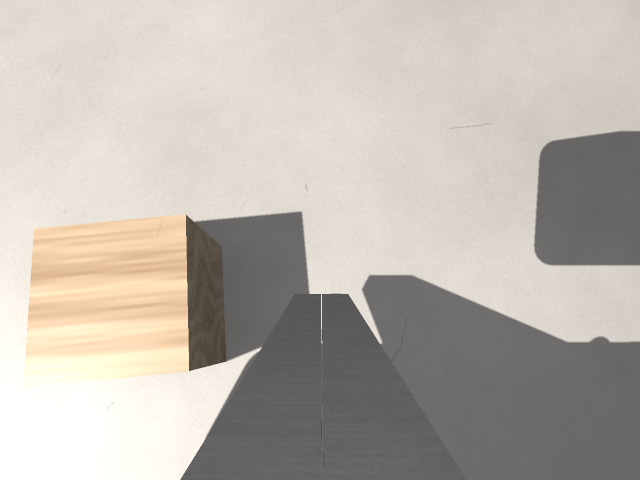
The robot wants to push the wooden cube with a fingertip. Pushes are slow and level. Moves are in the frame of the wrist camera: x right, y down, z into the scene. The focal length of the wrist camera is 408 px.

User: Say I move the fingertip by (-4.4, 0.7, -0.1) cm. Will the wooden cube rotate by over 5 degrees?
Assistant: Yes
